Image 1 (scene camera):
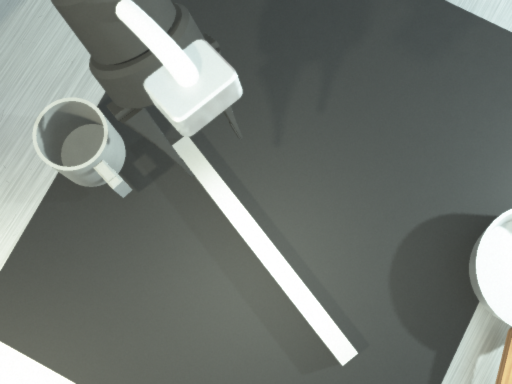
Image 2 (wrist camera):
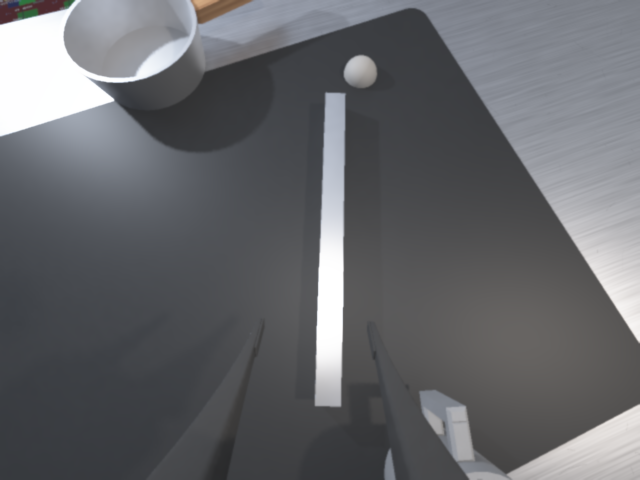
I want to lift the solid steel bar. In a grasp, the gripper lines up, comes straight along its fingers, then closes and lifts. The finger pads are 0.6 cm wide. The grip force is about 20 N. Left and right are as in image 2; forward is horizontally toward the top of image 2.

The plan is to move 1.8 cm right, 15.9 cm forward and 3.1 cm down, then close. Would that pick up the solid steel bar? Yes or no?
No

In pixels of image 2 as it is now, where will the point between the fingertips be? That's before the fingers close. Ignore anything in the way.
(341, 95)
